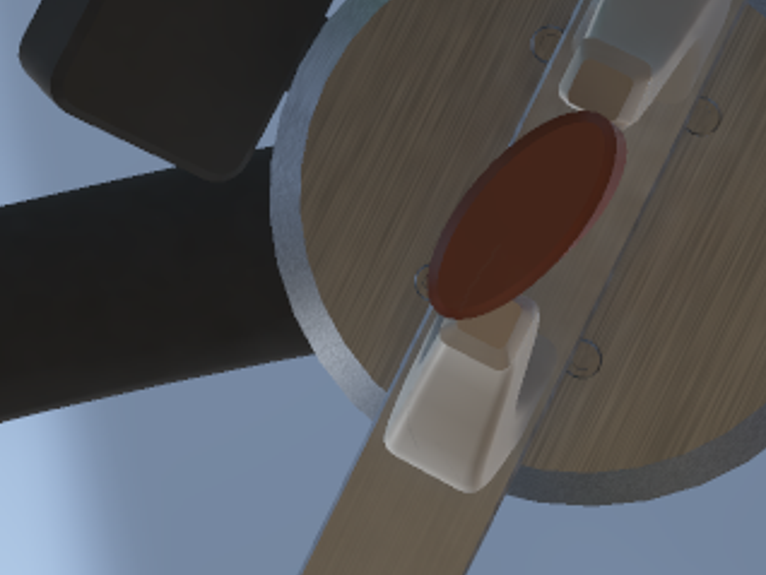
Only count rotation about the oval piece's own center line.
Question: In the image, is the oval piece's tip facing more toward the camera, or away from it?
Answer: Toward
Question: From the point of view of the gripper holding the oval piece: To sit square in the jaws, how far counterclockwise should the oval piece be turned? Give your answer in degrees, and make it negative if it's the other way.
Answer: -14
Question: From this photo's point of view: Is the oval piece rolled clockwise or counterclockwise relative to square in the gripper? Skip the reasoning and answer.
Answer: Clockwise
